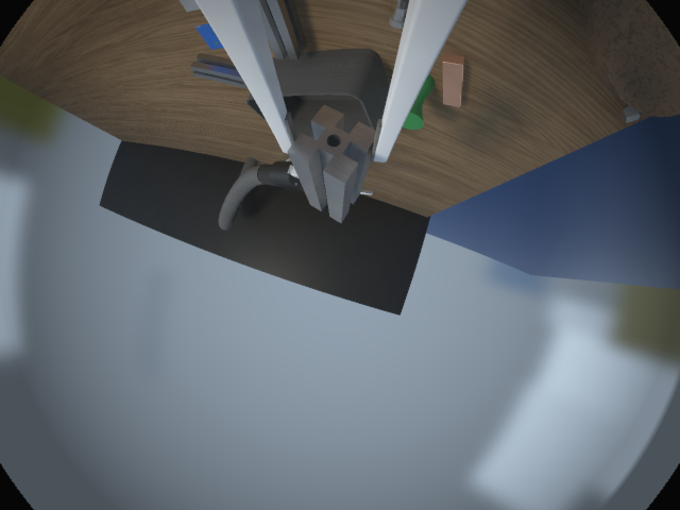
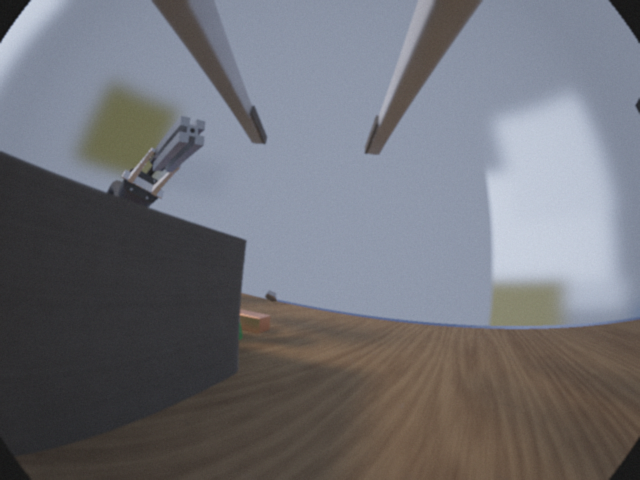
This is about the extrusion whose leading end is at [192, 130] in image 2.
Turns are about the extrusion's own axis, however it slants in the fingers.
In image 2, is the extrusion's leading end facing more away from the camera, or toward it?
Toward
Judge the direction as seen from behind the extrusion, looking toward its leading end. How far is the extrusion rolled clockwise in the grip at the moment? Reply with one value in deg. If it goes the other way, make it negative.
25
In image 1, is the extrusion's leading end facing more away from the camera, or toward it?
Away
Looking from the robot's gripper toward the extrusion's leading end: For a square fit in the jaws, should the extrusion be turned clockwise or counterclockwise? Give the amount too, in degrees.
Counterclockwise, 25°
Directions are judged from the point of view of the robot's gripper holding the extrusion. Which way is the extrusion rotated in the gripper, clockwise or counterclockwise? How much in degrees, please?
Clockwise, 25°
